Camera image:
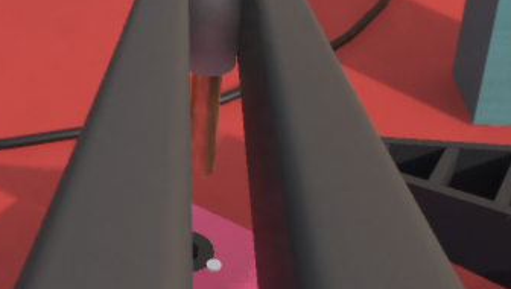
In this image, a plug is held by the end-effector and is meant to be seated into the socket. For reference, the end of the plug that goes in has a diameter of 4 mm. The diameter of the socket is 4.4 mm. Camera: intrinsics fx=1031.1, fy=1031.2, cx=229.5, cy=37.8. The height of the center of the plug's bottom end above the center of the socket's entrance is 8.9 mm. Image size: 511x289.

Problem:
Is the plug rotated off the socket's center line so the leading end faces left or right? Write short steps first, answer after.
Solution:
Leading end at x=198, y=171
20 mm back along its center line: x=209, y=47
If it were straight, that would be at x=203, y=47
The difference has a component of 5.3 px right
At about 7.83 px/mm, that's 5.3 / 7.83 = 0.7 mm
Its upper end leans asin(0.7 / 20) = 2° that way, so its leading end points left
=> left

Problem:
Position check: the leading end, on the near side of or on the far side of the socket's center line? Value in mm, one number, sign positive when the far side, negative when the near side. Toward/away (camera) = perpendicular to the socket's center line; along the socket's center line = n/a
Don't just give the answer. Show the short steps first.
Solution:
Leading end at x=198, y=171, socket at x=183, y=251
Gap along the axis ≈ 8.9 mm
Pushed straight in, it lands at x=196, y=220
Its miss has a component of 31.0 px to the far side
Scale that way ≈ 4.88 px/mm
Offset = 31.0 / 4.88 = 6.4 mm
=> 6.4
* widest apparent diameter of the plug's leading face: 20 px
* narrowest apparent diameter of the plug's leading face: 13 px
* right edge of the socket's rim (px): x=199, y=251
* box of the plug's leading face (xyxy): [188, 165, 208, 177]
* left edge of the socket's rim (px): x=167, y=250
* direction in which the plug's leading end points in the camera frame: [-0.08, 0.86, 0.51]
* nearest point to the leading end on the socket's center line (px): x=184, y=201
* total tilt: 2°
